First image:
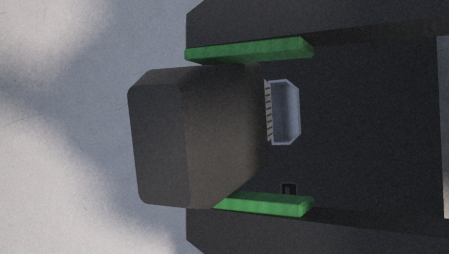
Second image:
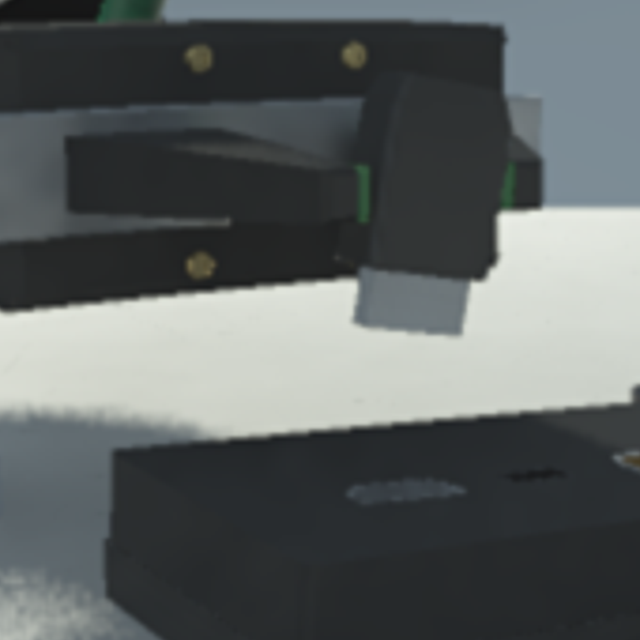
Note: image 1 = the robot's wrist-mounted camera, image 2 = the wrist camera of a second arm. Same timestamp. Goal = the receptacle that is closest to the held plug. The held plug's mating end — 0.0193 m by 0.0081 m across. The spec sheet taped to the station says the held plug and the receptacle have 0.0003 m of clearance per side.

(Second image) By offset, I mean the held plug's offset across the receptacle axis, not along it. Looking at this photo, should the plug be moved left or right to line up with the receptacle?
It should be moved right.
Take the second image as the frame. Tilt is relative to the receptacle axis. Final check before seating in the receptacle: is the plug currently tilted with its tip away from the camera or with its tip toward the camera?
It is tilted with its tip 4° toward the camera.
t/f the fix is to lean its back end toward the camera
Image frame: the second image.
true
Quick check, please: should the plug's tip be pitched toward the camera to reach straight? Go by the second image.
No
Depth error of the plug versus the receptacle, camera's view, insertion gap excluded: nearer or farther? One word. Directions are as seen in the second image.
farther
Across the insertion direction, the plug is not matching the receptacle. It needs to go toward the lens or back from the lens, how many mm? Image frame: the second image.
Toward the lens, 1.0 mm.
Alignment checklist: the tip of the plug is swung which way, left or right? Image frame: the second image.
left
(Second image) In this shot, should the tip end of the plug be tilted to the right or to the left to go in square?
It should be tilted to the right.
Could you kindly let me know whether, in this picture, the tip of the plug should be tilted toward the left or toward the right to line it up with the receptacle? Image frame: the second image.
The tip should be tilted toward the right.
